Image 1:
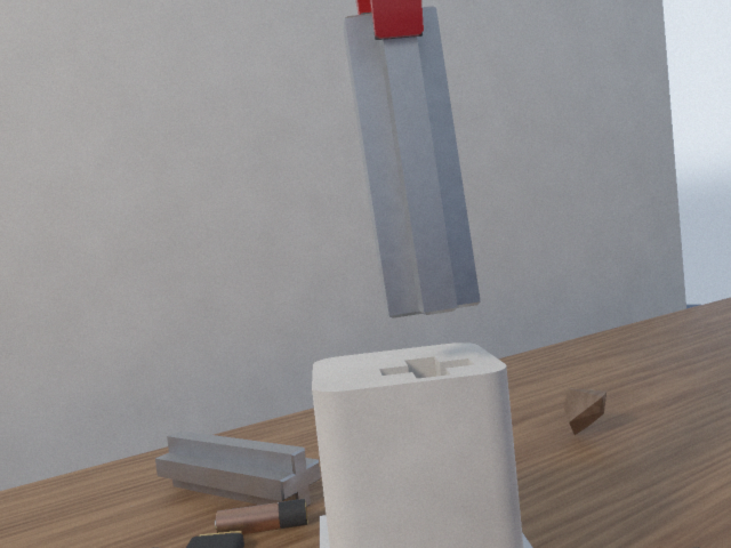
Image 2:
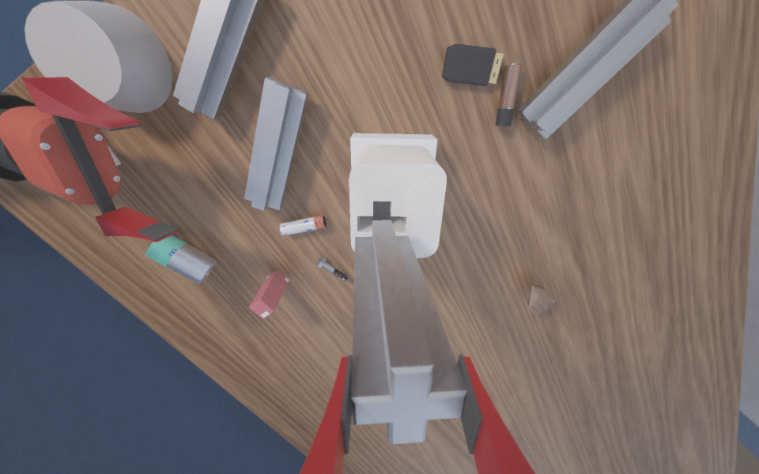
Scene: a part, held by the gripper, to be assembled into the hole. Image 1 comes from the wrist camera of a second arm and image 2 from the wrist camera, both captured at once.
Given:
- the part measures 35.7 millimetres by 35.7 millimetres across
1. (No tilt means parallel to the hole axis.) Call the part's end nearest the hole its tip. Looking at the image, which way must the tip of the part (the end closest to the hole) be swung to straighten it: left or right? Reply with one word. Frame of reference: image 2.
right
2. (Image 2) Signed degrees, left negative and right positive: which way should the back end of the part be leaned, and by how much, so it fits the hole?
-4°
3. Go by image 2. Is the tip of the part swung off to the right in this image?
No.
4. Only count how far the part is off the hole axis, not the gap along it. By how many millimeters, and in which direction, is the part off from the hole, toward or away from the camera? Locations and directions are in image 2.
4.7 mm away from the camera
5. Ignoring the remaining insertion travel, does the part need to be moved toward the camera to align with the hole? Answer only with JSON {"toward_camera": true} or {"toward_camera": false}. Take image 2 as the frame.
{"toward_camera": true}
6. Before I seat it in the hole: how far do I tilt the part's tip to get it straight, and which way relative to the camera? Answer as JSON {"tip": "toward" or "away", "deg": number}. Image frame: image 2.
{"tip": "toward", "deg": 2}
